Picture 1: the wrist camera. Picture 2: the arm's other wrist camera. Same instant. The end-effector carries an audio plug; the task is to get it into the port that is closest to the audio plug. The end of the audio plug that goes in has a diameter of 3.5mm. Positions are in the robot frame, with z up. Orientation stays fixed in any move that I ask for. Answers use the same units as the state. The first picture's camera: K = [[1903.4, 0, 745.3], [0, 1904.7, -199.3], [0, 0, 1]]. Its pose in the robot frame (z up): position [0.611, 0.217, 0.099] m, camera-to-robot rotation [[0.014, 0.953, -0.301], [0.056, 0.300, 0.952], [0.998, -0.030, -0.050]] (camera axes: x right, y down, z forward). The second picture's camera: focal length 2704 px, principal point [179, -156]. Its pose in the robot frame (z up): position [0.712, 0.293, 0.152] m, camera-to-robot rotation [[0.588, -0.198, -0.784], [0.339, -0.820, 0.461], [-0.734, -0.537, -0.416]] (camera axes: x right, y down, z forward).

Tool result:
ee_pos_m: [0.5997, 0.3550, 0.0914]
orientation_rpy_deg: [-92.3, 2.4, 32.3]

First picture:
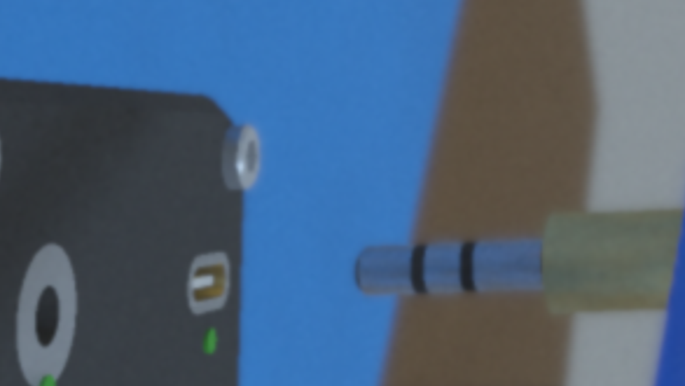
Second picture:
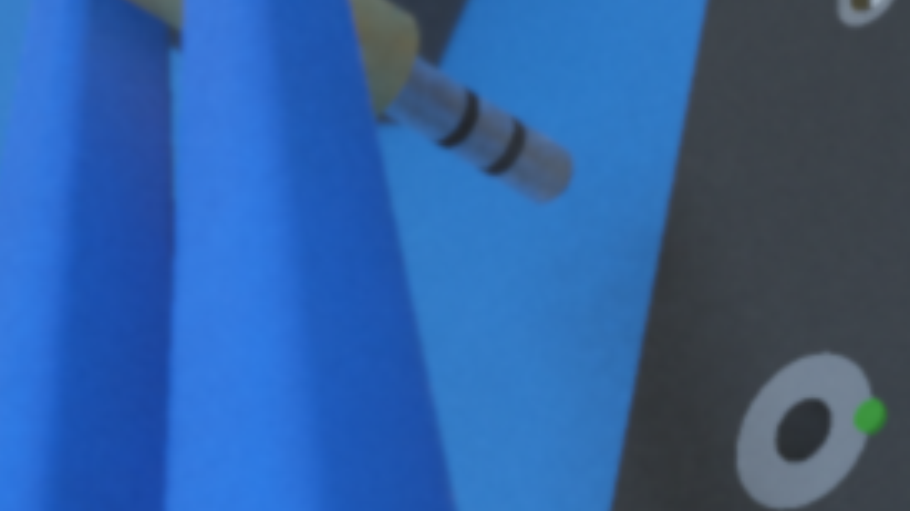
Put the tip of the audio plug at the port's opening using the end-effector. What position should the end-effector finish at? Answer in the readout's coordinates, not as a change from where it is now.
[0.6027, 0.3494, 0.0713]
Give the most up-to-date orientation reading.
[-92.3, 2.4, 32.3]
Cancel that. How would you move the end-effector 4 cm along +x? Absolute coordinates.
[0.6397, 0.3550, 0.0914]
